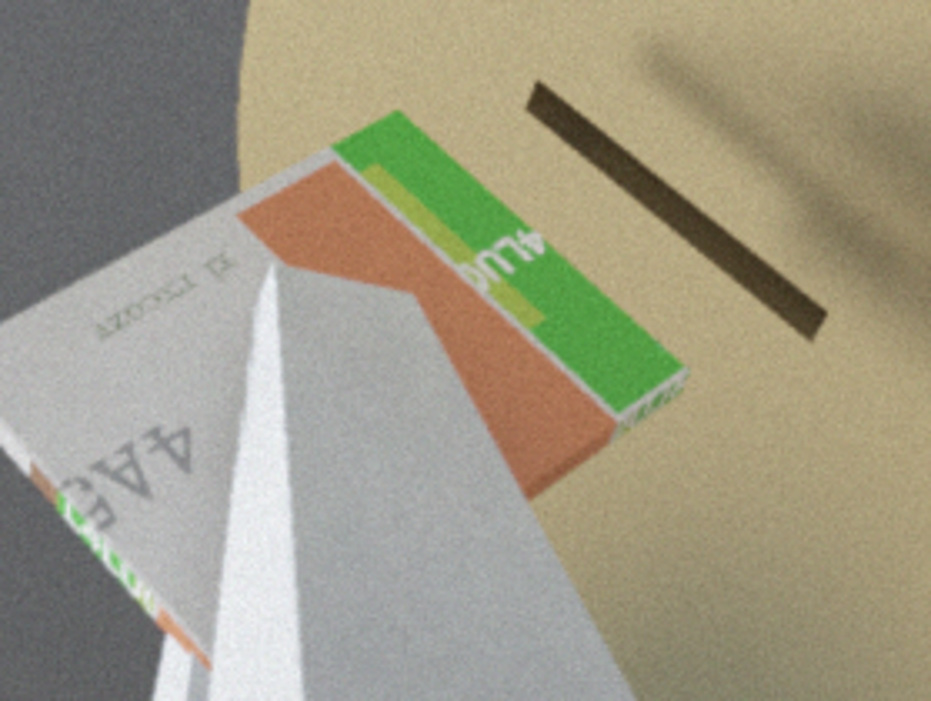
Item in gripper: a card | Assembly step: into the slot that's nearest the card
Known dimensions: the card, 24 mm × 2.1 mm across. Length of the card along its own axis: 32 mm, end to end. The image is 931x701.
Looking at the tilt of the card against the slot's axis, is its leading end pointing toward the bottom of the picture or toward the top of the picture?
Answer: Up
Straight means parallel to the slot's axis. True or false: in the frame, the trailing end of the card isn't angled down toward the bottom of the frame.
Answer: False
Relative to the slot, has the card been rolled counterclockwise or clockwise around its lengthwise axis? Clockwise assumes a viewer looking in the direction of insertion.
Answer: Clockwise
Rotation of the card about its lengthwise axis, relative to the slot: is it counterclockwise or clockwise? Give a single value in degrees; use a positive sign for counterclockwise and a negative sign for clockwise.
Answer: -2
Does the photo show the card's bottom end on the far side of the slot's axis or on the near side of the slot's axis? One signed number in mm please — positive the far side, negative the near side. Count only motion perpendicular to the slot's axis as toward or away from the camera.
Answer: 0.5
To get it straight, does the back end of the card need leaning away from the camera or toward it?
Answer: Toward the camera
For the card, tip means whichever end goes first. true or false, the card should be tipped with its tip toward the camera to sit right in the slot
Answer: false
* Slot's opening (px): (669, 206)
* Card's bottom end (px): (536, 244)
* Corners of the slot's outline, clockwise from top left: (537, 78), (829, 312), (811, 344), (524, 109)
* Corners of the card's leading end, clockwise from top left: (400, 107), (693, 369), (683, 392), (395, 132)
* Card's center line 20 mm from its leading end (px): (269, 410)
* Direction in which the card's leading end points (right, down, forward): [0.74, -0.45, 0.50]
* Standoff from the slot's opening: 11.8 mm
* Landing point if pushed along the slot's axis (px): (659, 197)
